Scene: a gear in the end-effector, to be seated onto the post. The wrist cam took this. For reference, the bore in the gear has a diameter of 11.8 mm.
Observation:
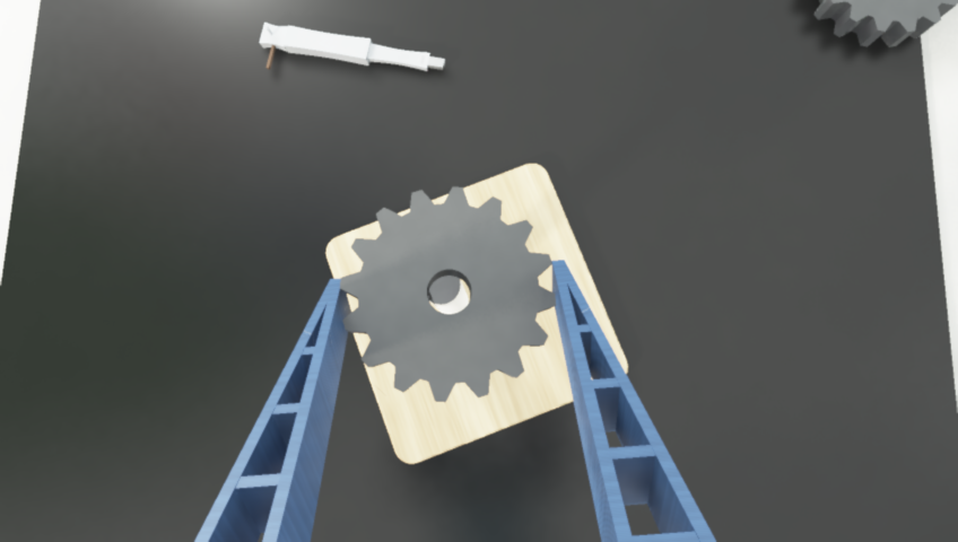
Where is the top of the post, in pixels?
[440, 284]
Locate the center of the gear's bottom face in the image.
[449, 296]
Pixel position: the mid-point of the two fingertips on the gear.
[449, 286]
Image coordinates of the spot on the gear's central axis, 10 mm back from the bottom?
[449, 292]
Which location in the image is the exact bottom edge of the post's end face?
[440, 304]
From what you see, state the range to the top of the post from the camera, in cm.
17.7 cm
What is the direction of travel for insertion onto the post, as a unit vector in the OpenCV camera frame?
[0.03, 0.15, 0.99]
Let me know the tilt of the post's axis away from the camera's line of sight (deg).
9
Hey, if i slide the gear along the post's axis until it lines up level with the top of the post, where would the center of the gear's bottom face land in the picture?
[450, 298]
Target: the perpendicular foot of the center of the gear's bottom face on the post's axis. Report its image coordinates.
[439, 282]
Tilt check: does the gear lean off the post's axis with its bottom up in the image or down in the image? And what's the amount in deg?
0°
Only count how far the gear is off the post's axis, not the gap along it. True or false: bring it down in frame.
False
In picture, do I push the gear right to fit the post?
No
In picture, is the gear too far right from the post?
Yes
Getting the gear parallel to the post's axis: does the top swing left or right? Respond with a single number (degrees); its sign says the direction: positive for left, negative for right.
+5
